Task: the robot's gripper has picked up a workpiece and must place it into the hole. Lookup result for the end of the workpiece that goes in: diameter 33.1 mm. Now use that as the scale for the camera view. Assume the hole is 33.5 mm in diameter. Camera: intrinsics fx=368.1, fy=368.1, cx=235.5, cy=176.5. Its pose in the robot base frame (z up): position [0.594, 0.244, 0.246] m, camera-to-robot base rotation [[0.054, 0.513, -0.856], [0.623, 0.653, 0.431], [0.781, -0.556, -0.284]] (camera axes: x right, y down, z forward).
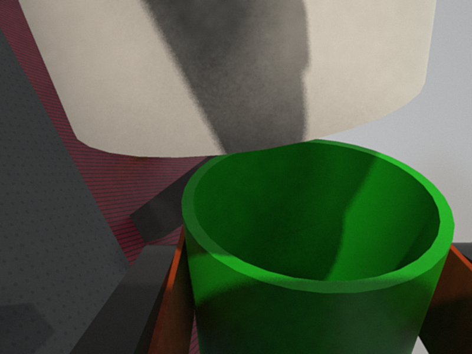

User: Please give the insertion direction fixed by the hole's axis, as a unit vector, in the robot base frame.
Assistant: [0.00, 0.80, -0.60]

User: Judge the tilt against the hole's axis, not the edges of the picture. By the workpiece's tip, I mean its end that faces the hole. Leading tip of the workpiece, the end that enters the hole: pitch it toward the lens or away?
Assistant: Away

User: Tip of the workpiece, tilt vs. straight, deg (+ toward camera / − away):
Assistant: 3°

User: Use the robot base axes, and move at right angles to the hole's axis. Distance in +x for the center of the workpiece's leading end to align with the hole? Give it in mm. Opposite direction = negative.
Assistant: -8.7

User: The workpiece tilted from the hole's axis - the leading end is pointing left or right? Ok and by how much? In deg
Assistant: 7° right

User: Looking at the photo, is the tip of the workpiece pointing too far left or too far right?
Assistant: It's pointing too far right.

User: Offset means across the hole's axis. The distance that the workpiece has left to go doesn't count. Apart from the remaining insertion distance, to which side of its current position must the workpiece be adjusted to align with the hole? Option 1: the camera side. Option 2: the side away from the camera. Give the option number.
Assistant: 2

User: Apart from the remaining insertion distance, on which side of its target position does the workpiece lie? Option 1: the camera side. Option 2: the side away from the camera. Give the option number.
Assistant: 1

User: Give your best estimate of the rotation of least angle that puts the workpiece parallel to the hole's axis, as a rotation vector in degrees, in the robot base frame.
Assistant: [-7, 3, 3]

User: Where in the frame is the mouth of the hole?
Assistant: x=310, y=192

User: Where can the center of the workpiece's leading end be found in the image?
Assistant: x=242, y=87

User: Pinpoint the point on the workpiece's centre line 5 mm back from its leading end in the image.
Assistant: x=234, y=32

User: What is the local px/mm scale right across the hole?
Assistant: 7.1

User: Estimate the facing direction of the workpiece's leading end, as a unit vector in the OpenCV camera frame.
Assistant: [0.14, 0.88, 0.45]

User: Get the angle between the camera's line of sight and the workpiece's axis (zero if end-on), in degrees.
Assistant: 77

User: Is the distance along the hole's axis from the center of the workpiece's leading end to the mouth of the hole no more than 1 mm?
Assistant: no

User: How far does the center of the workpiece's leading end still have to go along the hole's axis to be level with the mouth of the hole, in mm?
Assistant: 18.4 mm

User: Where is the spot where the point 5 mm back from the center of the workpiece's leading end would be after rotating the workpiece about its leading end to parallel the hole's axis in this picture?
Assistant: x=241, y=32

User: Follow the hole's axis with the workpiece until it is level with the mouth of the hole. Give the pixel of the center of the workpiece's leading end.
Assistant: x=244, y=235
